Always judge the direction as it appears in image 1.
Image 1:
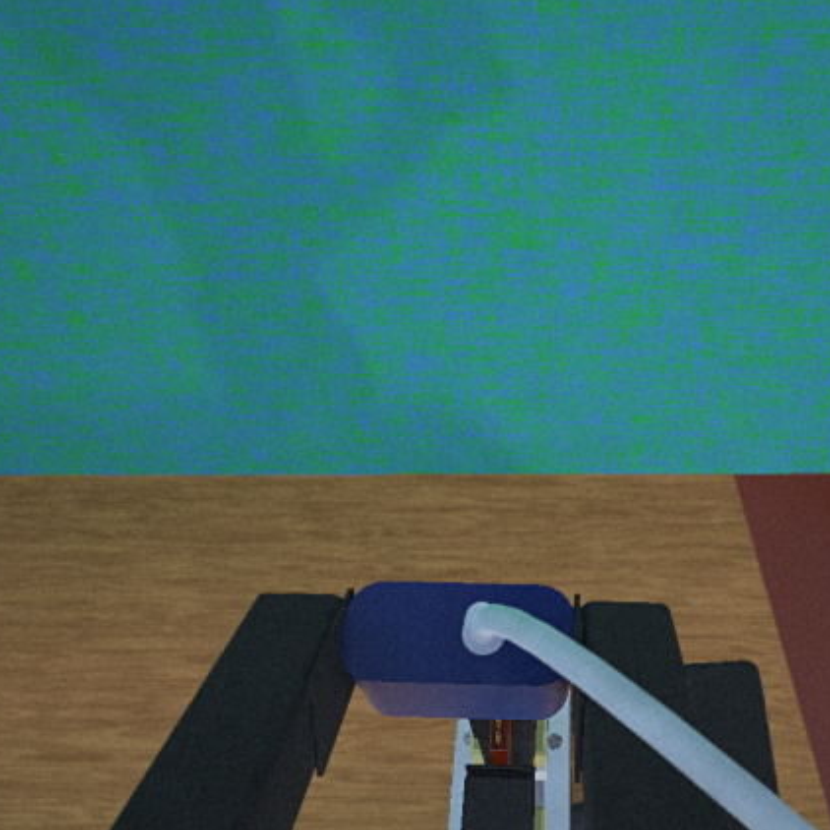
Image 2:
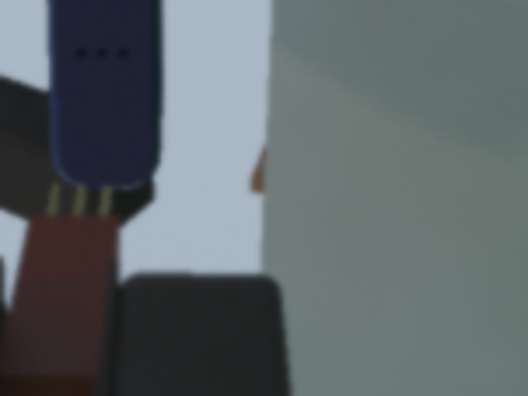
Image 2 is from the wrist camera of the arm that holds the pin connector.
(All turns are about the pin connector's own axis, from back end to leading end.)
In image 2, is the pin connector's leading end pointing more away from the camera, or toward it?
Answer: Away
